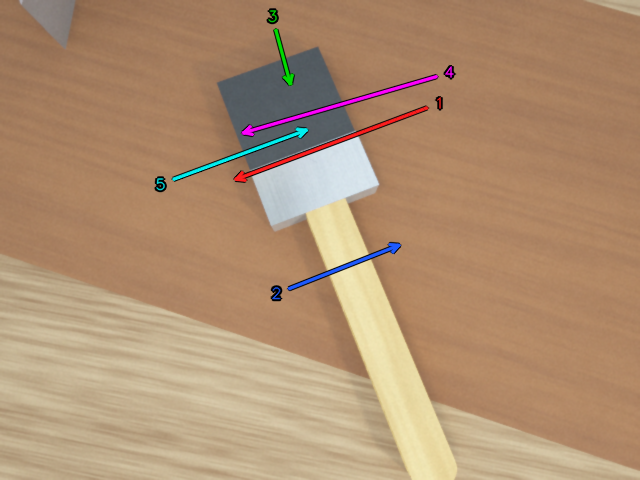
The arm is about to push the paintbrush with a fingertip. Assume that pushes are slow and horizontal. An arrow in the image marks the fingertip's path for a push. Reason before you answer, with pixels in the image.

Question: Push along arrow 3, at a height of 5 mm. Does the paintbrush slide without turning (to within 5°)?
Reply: Center of mass: (327, 214)
Path: (275, 30) to (290, 83)
Looking along the push, its line passes 1 mm right of the center of mass.
That leaves almost no lever to turn it.
Answer: Yes.
